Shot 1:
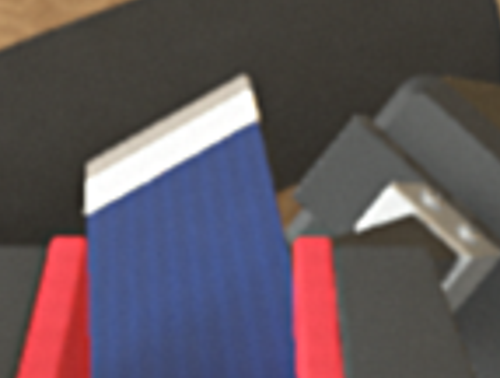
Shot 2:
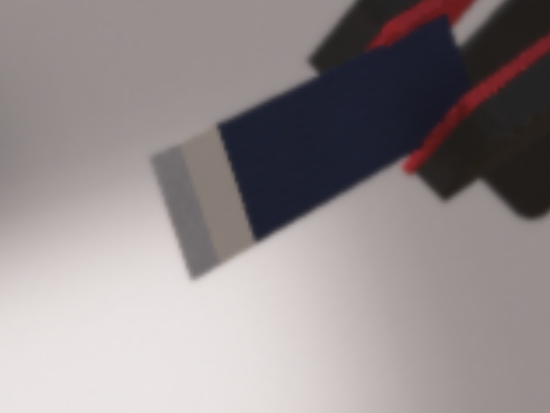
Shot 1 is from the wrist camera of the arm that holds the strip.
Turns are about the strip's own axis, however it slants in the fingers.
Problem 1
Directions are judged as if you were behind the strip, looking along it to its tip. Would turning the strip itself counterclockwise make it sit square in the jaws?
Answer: No
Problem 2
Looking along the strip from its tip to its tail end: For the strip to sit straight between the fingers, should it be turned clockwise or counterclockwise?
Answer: Counterclockwise
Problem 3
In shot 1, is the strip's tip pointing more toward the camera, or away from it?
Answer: Away
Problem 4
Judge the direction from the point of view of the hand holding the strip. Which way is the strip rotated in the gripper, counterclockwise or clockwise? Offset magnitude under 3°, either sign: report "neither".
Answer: Counterclockwise
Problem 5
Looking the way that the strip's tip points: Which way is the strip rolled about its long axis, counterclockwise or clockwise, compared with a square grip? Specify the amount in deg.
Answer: 30° counterclockwise
